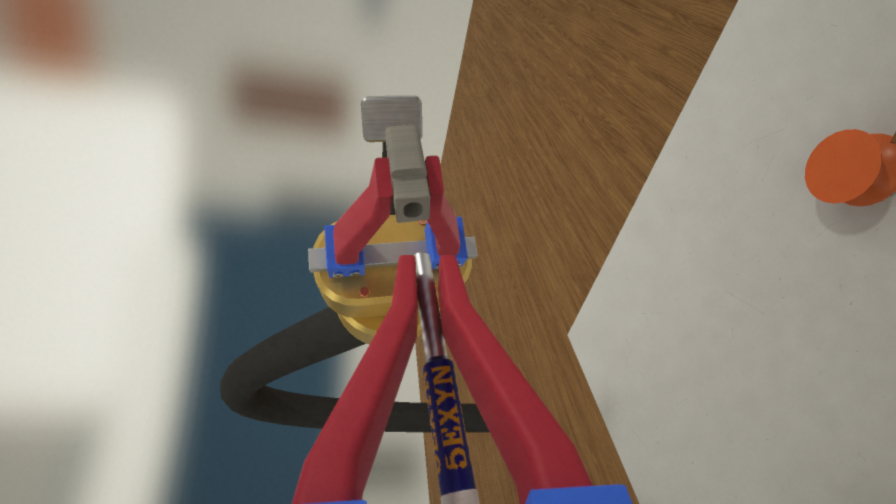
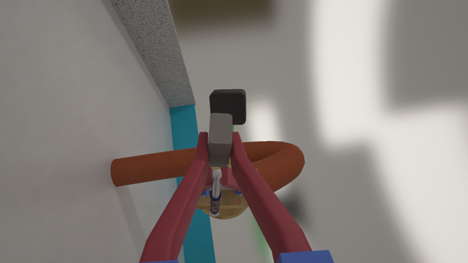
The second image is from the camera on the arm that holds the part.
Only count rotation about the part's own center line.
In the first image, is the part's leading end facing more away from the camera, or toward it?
Toward
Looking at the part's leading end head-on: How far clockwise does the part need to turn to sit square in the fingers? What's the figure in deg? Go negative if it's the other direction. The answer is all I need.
4.1
